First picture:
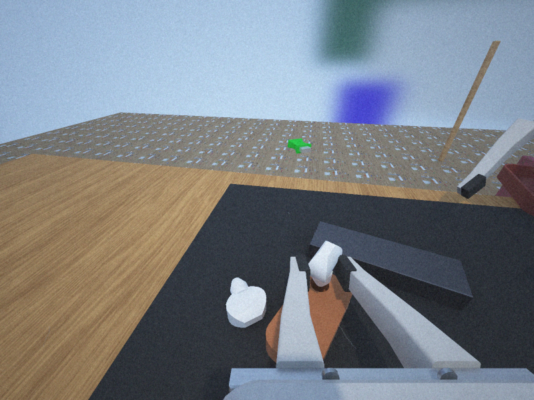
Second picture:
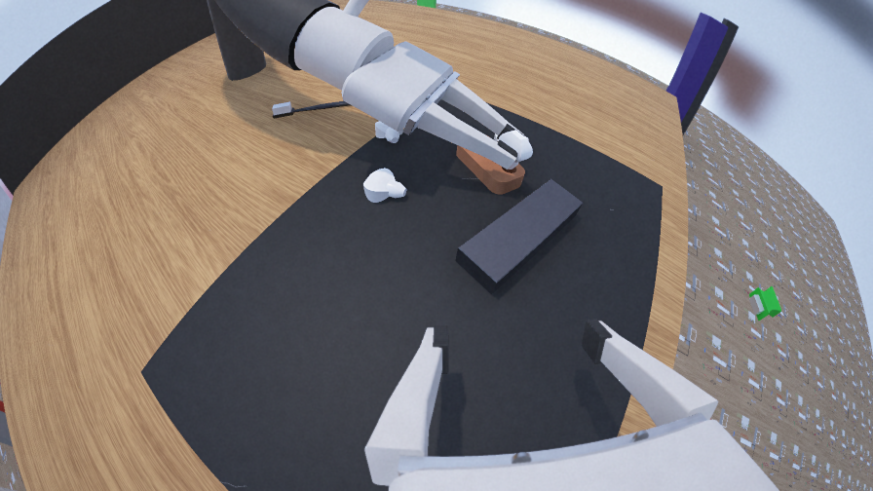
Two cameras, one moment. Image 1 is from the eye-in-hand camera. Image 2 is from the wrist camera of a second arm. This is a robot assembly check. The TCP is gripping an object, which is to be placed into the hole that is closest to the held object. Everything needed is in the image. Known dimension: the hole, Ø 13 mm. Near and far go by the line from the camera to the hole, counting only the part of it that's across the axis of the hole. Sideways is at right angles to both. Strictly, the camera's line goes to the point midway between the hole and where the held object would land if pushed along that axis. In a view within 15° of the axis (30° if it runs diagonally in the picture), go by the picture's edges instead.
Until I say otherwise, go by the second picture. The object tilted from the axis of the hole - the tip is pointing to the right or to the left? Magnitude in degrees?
0°
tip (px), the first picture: (320, 282)
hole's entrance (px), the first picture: (319, 283)
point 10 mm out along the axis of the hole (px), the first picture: (321, 274)
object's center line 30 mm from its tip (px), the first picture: (326, 252)
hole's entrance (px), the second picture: (509, 167)
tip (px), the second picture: (509, 166)
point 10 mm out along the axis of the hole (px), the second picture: (511, 158)
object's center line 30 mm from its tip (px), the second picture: (517, 138)
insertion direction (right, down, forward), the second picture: [-0.08, 0.58, 0.81]
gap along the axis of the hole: 1.1 mm
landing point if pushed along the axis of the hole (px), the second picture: (509, 167)
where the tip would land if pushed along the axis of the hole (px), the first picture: (319, 283)
